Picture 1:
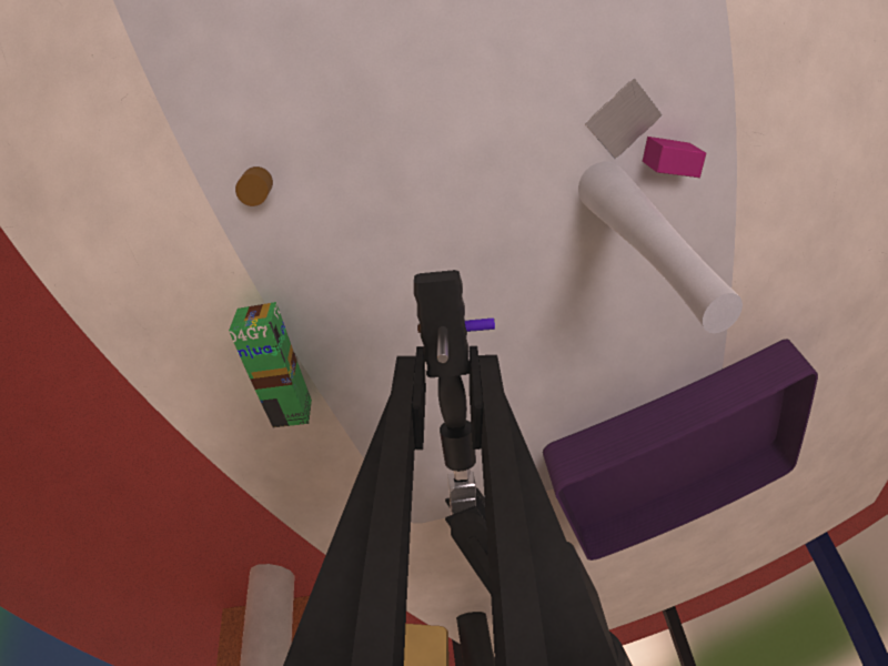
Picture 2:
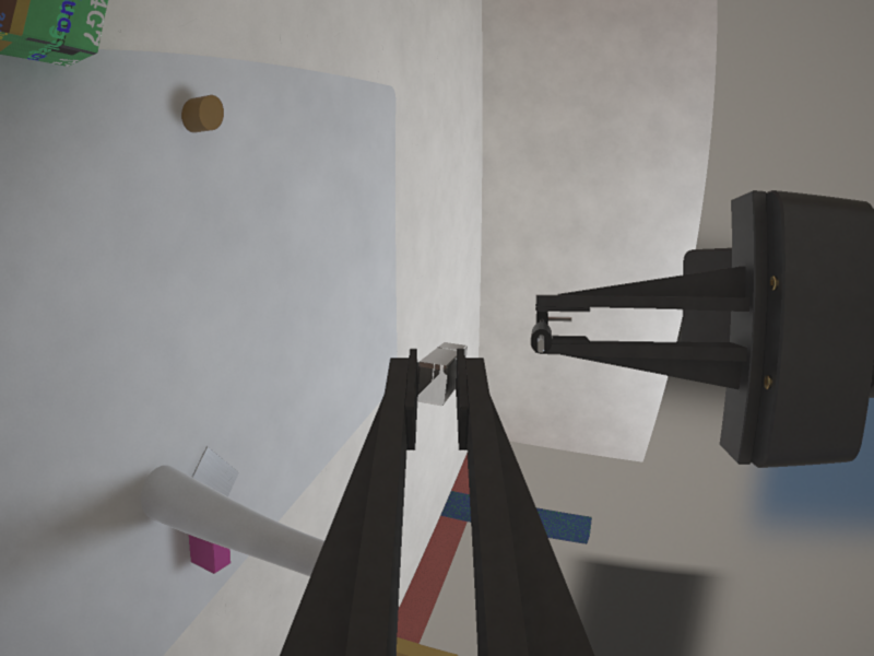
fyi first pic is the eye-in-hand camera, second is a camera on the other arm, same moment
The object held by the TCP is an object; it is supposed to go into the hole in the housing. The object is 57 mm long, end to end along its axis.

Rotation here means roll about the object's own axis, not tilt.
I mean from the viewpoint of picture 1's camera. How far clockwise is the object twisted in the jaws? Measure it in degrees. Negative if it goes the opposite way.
0
